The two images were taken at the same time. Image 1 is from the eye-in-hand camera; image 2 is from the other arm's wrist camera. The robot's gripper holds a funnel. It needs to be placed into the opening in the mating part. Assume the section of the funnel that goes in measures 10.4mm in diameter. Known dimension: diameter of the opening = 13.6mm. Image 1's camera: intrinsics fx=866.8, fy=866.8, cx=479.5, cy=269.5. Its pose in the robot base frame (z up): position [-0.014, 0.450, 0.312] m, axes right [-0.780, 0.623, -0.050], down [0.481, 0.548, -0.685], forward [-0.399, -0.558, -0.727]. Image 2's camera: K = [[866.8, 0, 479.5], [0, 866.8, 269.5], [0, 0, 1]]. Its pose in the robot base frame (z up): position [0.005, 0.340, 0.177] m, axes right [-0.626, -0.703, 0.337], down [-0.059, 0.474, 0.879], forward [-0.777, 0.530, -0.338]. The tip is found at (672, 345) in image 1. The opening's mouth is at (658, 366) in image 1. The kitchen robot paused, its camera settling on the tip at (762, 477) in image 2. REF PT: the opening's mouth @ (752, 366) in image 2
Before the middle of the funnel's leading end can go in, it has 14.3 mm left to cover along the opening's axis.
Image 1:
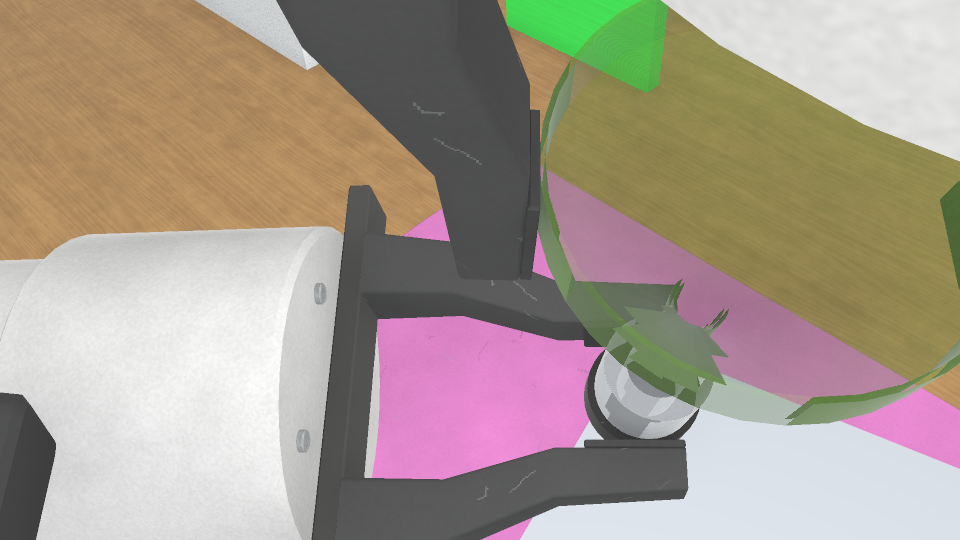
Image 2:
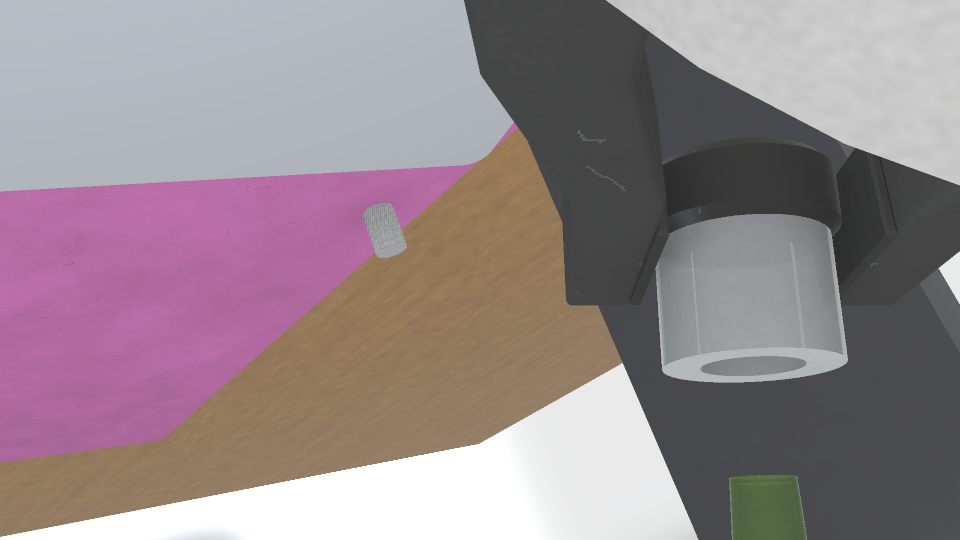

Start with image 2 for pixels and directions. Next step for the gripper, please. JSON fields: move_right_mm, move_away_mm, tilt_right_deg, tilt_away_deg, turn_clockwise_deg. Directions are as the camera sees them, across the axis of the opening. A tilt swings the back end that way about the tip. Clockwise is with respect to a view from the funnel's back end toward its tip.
{"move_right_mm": 0.0, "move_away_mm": -0.1, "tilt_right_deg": 0, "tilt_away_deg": 0, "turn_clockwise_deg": 0}
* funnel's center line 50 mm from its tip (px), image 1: (741, 234)
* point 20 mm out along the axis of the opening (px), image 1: (678, 335)
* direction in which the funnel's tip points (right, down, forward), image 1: [0.00, 0.40, 0.92]
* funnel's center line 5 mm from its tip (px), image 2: (766, 518)
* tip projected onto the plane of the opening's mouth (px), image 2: (752, 366)
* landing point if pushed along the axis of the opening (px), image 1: (659, 366)
